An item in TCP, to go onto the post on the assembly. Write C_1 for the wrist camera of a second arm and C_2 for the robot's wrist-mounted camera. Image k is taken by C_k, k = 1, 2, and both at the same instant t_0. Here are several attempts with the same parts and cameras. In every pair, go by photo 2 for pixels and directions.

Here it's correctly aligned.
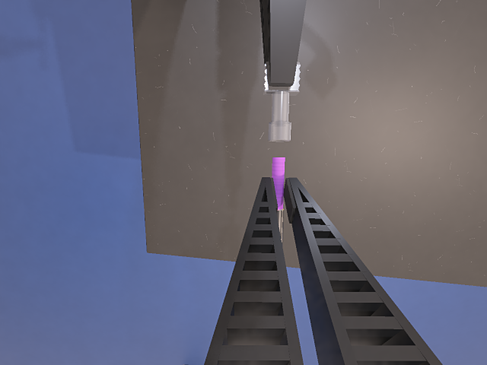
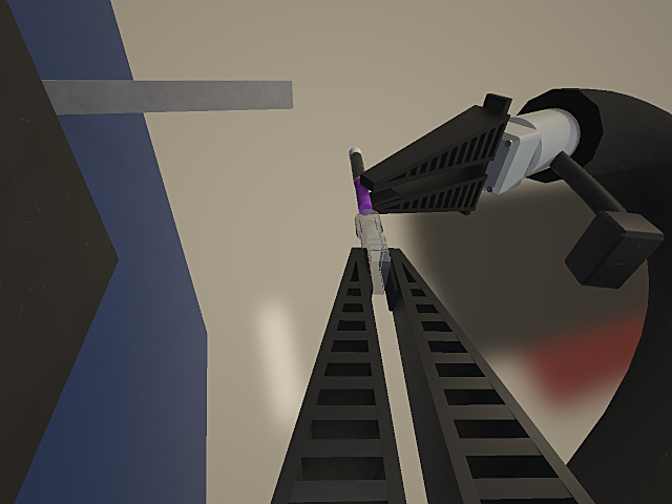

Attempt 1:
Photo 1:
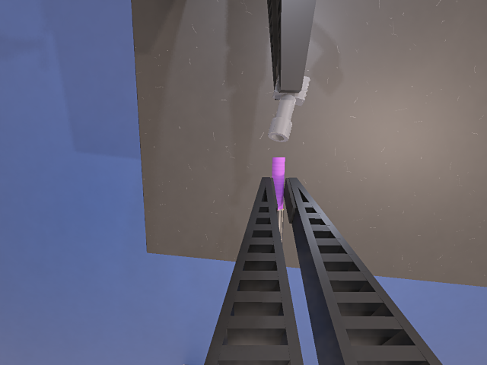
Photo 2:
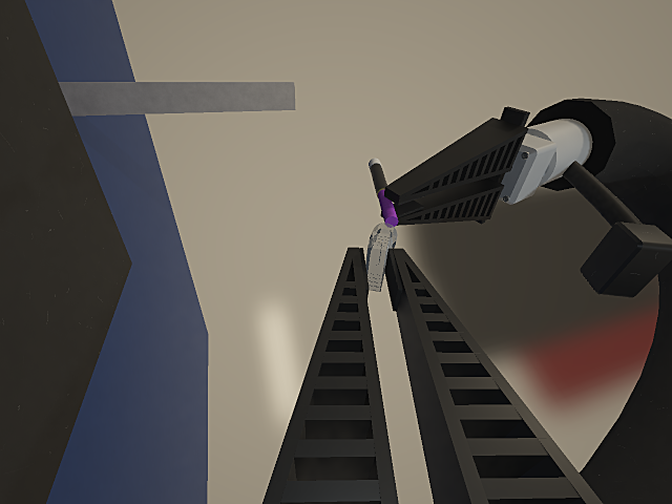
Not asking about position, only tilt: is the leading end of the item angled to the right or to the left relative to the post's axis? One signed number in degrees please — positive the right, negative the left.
9.3
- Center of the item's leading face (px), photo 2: (384, 234)
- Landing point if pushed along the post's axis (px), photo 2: (381, 221)

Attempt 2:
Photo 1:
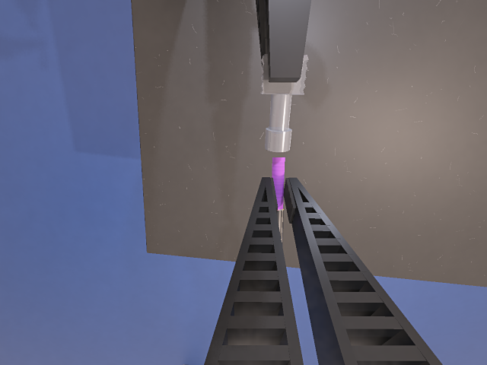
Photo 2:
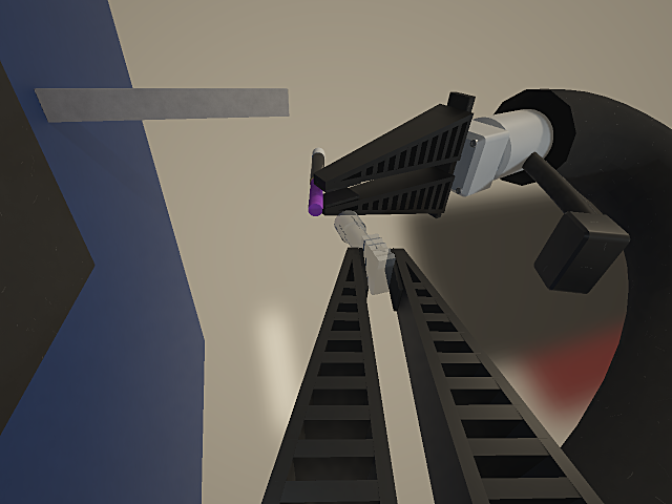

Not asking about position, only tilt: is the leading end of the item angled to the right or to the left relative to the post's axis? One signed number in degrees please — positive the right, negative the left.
-17.7
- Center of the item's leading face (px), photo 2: (346, 221)
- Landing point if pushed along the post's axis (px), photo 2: (345, 217)
